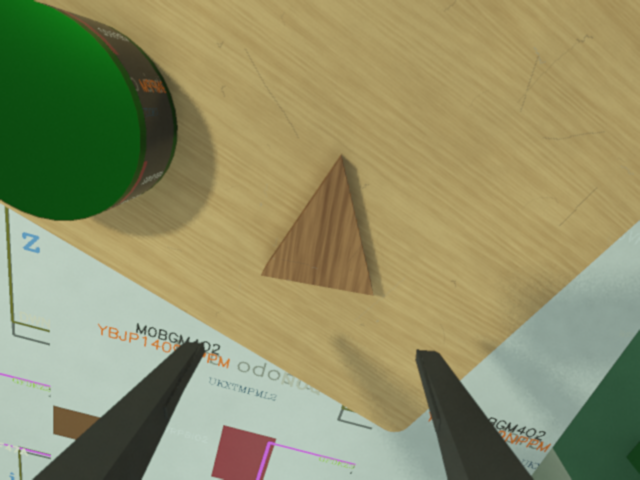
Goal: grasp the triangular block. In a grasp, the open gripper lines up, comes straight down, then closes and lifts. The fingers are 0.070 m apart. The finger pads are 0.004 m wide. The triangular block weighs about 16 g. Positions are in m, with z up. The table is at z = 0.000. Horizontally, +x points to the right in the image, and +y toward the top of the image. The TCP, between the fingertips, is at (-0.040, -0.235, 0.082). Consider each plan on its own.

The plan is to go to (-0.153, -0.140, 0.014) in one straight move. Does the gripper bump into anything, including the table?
Yes.

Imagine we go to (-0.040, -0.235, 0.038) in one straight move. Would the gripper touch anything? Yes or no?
No

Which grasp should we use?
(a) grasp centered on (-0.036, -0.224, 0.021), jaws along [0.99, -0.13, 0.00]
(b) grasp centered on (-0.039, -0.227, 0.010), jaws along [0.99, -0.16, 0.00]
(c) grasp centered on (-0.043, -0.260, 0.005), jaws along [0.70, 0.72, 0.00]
(b)

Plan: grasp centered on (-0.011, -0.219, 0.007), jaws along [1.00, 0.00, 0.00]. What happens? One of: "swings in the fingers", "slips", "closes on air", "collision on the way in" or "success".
collision on the way in

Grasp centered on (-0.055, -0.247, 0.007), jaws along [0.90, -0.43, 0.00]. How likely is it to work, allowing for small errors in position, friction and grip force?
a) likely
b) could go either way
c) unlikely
b

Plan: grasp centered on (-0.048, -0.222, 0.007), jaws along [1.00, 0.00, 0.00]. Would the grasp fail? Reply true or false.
false

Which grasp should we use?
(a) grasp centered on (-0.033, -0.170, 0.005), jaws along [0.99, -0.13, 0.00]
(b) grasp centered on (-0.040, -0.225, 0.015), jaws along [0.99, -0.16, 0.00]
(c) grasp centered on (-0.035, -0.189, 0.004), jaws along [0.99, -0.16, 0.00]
(c)

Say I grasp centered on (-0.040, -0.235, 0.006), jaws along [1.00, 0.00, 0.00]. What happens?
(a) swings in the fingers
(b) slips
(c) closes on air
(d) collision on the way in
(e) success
e
